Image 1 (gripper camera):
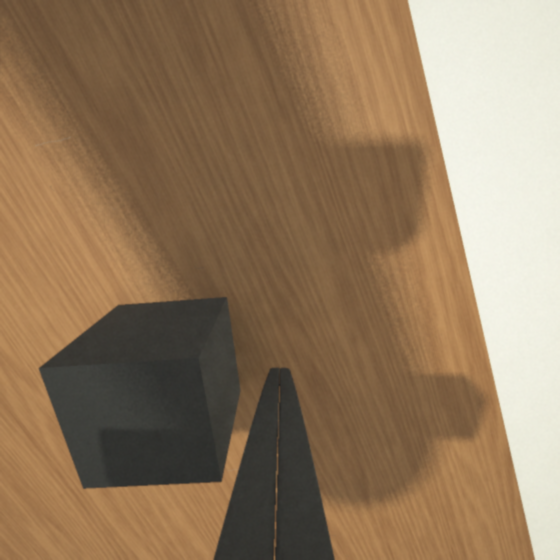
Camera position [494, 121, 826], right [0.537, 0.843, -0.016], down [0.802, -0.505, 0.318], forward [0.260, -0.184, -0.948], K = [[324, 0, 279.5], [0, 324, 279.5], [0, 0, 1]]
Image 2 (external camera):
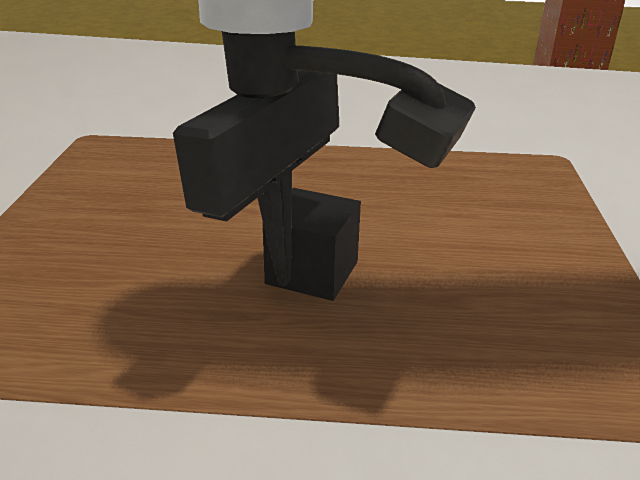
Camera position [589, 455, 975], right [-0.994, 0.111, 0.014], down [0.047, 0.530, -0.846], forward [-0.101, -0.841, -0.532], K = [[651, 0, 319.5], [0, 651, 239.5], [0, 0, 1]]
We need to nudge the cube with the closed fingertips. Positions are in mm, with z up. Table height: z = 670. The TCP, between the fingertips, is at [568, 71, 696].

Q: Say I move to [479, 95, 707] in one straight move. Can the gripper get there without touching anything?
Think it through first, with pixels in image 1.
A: Path of the gripper's tip: [279, 370] to [202, 174]
Height above the table: 26 mm to 37 mm
Nothing is in the way.
Answer: Yes.

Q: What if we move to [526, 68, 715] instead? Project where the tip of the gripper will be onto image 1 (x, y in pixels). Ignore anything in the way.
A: [212, 323]

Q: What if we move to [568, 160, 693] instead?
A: [454, 272]

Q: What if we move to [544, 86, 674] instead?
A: [280, 296]

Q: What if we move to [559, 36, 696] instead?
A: [207, 390]
